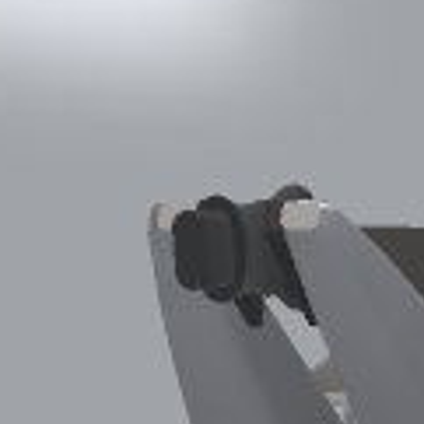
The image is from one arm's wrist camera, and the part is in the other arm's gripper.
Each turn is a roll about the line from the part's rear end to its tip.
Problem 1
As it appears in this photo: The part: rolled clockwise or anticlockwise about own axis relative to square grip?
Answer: Anticlockwise
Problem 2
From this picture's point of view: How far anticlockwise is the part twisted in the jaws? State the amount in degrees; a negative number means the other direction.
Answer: 4.0
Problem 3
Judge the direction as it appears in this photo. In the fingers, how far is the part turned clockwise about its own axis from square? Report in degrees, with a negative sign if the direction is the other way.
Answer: -4.0
